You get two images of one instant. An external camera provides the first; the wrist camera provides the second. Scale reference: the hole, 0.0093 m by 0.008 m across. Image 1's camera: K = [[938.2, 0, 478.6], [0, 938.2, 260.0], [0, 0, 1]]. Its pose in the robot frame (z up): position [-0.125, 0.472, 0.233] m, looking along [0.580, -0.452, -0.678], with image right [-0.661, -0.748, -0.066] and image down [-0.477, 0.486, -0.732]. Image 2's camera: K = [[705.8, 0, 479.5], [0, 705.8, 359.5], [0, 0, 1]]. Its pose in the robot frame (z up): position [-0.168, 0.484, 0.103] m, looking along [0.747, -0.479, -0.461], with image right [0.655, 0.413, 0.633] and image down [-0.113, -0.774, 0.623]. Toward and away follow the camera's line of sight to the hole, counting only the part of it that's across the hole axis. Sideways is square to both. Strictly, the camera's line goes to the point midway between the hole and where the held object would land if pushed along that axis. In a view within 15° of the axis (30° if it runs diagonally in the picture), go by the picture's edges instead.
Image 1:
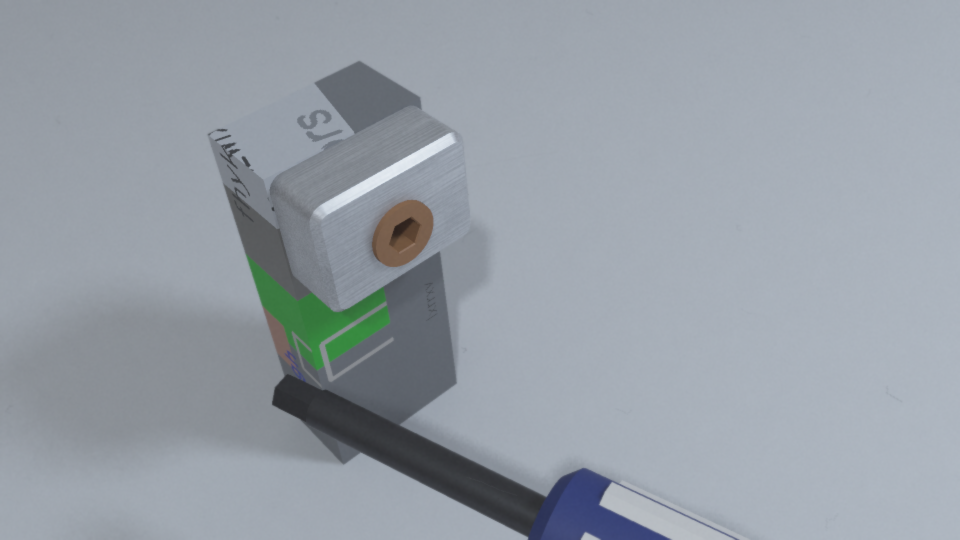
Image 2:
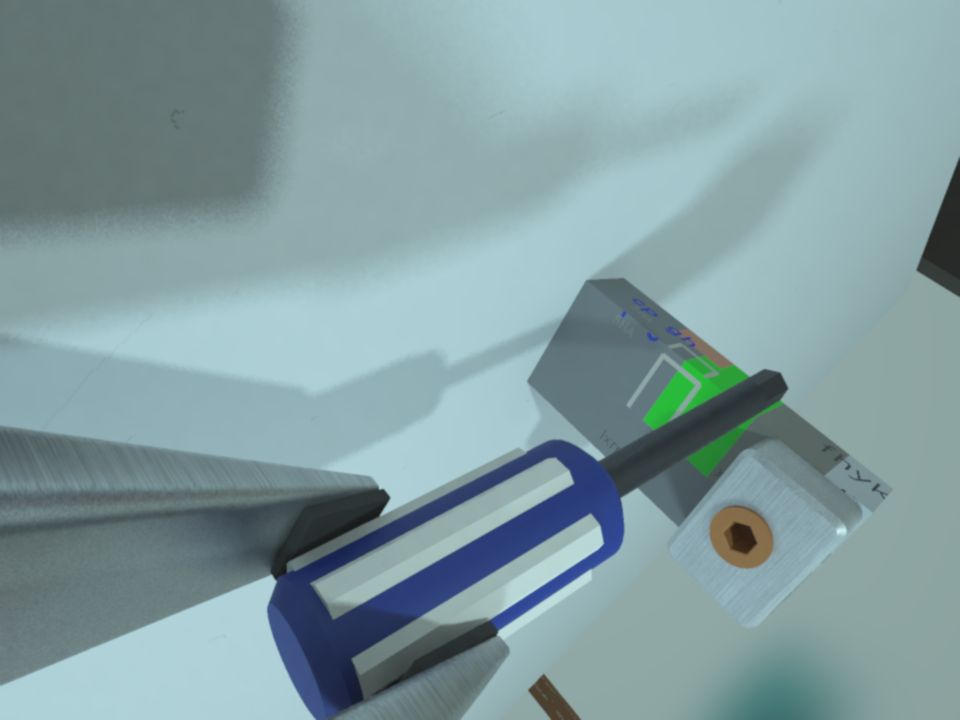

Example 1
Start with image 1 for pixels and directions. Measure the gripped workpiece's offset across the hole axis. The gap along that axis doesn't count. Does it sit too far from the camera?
No.

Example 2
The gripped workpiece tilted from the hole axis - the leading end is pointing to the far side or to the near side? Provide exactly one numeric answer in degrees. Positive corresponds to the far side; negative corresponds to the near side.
-11

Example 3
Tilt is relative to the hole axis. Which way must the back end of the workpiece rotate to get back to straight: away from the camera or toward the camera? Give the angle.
Toward the camera, 11°
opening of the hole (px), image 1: (405,235)
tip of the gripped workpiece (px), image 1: (282,390)
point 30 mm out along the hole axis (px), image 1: (491,299)
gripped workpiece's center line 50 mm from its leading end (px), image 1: (475,486)
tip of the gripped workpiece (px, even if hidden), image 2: (773,383)
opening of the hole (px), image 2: (739,537)
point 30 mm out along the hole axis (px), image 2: (692,575)
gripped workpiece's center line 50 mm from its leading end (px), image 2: (640,461)
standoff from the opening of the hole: 4.3 mm
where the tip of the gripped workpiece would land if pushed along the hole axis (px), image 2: (779,381)
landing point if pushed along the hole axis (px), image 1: (272,379)
